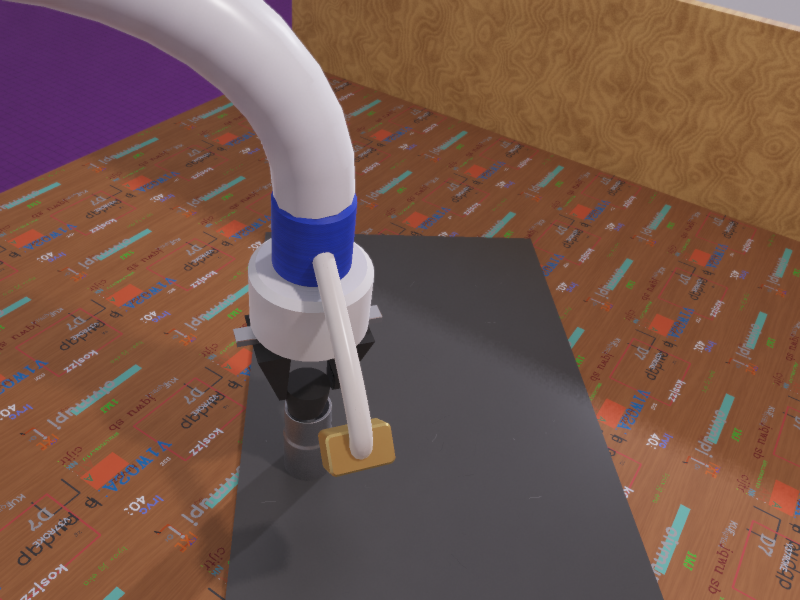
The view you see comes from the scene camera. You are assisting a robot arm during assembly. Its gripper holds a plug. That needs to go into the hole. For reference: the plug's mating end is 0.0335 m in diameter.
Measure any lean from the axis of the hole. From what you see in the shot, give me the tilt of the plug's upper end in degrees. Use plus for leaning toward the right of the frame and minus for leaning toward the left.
3°
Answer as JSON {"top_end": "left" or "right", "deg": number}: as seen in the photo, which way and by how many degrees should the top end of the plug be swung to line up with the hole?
{"top_end": "left", "deg": 3}
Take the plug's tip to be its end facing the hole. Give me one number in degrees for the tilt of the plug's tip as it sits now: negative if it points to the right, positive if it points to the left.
+3°
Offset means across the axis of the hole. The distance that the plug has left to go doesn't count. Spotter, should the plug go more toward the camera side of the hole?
No
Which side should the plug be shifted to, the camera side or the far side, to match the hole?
The far side, 5 mm.
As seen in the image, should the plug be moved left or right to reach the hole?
Right
